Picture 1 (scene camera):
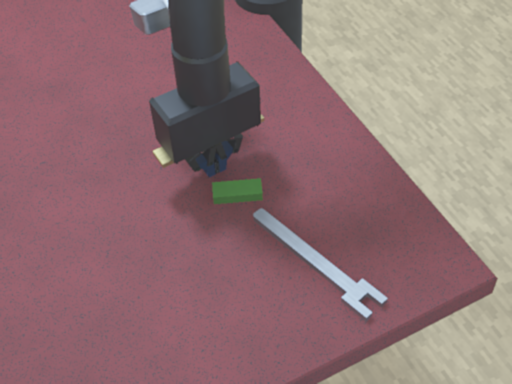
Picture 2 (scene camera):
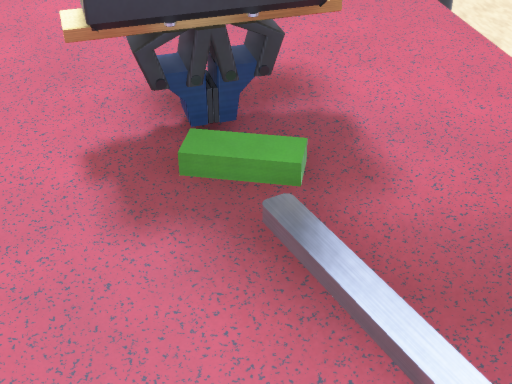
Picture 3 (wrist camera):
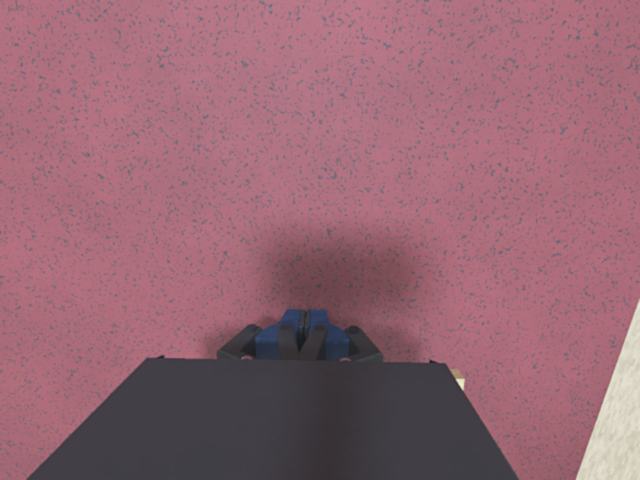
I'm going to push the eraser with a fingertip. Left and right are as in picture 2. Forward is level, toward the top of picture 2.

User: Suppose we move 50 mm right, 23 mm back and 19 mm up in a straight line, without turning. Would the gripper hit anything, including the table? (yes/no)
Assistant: no
